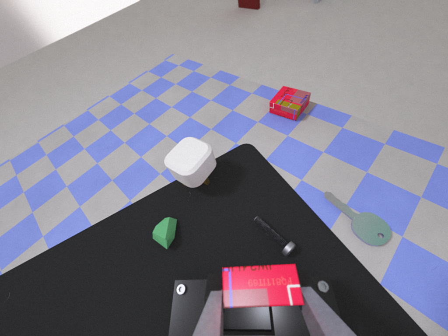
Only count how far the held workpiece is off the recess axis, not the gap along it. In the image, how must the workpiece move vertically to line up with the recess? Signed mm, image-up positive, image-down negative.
-10.4 mm
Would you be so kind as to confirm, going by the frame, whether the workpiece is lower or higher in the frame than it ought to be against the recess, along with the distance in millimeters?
Higher, 10.4 mm
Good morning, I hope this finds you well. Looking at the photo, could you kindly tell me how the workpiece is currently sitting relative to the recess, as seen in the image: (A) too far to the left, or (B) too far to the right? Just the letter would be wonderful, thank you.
B
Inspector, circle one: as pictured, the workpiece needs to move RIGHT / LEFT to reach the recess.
Left
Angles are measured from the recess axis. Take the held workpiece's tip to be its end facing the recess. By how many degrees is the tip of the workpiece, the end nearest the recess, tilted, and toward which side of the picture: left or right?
6° to the left
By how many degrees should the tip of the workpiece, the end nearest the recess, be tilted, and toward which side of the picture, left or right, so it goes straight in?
6° to the right
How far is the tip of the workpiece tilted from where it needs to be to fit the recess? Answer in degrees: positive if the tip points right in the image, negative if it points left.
-6°
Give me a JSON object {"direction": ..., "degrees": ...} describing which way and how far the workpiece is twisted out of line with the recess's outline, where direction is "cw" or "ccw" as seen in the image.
{"direction": "ccw", "degrees": 2}
